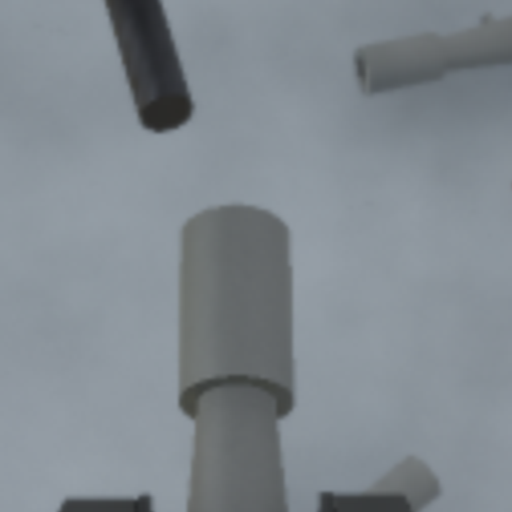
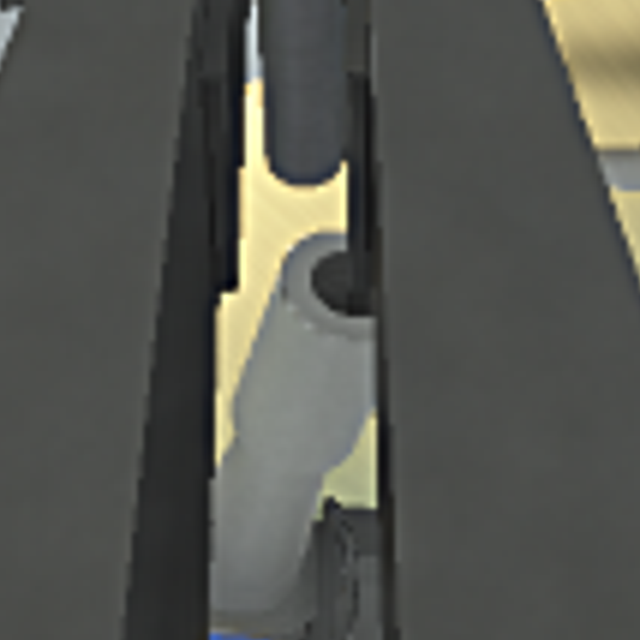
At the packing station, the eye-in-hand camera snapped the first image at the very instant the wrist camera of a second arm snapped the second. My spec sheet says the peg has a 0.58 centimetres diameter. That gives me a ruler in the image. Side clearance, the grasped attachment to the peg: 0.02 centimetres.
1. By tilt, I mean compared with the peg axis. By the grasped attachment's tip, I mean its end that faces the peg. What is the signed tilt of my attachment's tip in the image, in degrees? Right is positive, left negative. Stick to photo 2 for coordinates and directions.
14°

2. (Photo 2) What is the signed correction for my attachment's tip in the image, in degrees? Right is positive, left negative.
-14°

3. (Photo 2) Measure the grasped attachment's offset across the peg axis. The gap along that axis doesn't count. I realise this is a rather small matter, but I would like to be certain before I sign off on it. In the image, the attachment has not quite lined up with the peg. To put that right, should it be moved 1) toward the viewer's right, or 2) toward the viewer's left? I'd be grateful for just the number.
2

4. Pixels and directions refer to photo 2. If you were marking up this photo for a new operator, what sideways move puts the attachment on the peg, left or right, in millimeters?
Left, 3 mm
